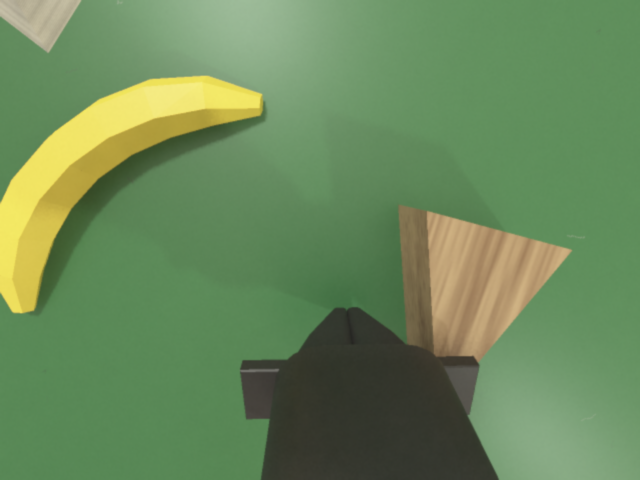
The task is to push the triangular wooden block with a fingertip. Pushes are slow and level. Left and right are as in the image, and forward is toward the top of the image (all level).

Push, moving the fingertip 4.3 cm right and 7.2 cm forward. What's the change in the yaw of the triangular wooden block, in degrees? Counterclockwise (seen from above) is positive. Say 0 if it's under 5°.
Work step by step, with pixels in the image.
The push goes from (346, 312) to (437, 169).
In the image, it goes mostly up.
The center of mass is at (454, 278). Projected to the push's height, it's at (440, 269).
The push's line passes left of the center of mass.
Pushing up, left of the center of mass, turns it clockwise.
Answer: -21

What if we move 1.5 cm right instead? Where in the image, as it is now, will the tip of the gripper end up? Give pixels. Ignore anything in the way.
(376, 312)
